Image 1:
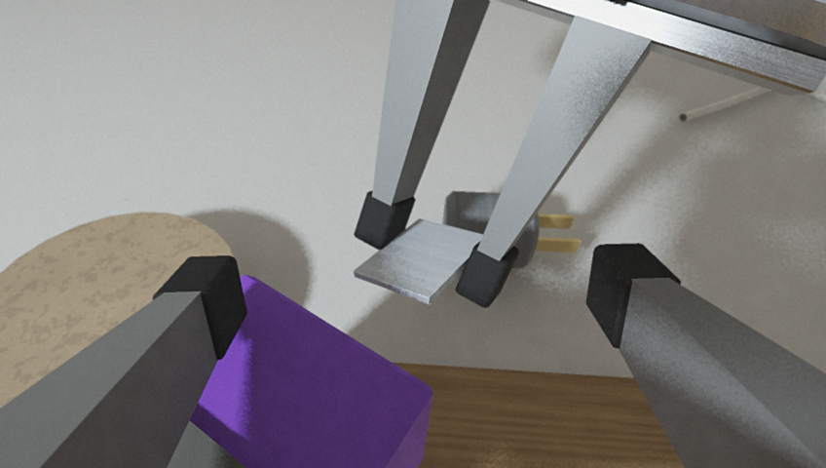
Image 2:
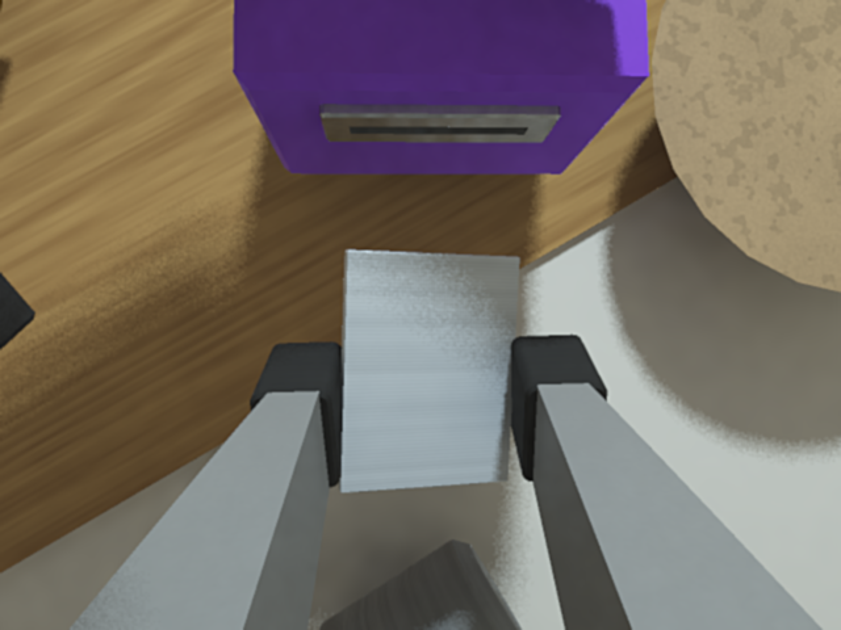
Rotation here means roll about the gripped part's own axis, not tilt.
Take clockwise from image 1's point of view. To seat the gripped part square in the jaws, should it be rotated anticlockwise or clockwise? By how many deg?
Clockwise, 17 deg
